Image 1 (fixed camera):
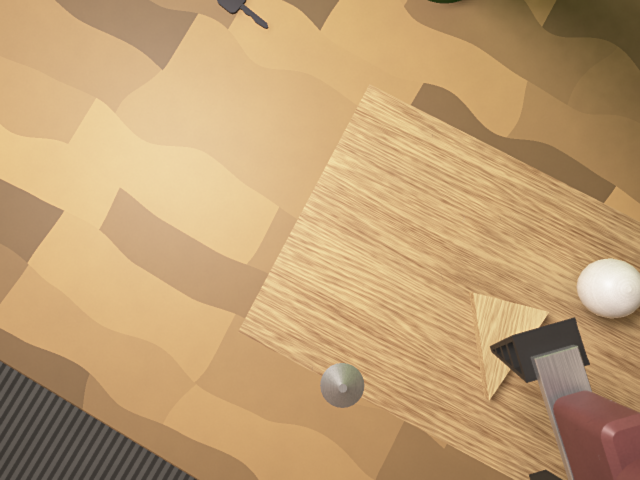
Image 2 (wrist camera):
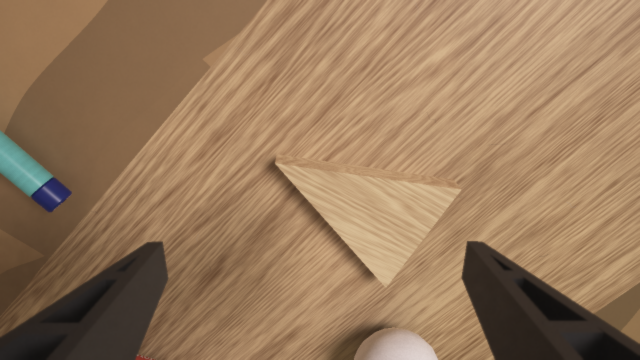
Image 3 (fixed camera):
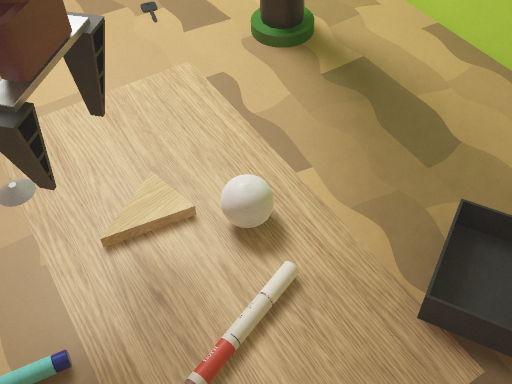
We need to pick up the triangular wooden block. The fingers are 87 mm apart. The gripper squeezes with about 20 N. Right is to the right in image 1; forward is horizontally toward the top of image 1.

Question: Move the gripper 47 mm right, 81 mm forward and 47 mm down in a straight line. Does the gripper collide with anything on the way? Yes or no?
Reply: No
